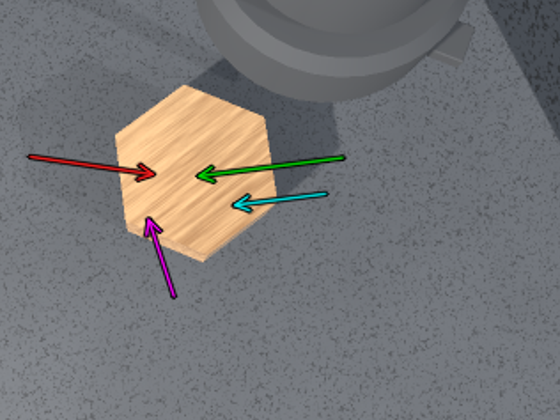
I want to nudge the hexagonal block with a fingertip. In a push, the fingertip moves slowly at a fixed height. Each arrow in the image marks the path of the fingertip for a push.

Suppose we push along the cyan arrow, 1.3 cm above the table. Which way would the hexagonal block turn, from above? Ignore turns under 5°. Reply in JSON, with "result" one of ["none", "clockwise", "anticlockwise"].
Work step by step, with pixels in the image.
The push goes from [325, 193] to [235, 205].
In the image, it goes mostly left.
The center of mass is at [193, 175].
The push's line passes below the center of mass.
Pushing left, below the center of mass, turns it clockwise.
Answer: {"result": "clockwise"}
